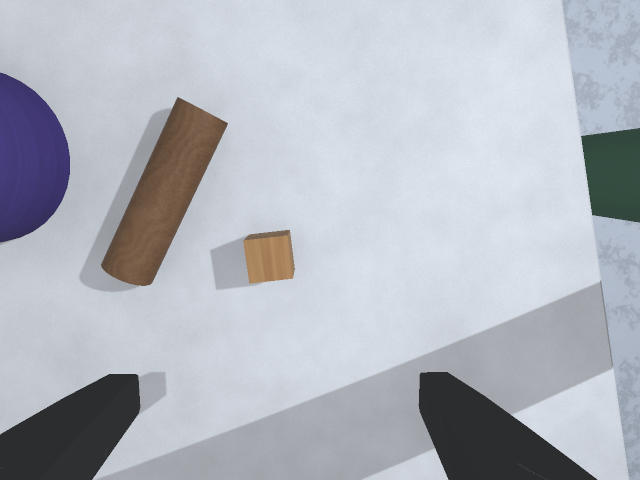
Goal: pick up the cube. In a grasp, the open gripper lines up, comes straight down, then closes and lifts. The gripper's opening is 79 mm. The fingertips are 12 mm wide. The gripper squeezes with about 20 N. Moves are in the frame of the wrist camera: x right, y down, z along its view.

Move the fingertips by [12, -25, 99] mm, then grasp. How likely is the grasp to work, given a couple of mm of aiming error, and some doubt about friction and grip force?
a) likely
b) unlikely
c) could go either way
c

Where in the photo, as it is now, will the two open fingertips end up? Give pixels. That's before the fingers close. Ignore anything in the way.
[241, 275] and [398, 275]

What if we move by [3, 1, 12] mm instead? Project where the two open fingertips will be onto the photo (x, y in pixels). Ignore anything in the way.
[164, 381] and [420, 379]

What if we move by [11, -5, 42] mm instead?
[212, 341] and [422, 340]
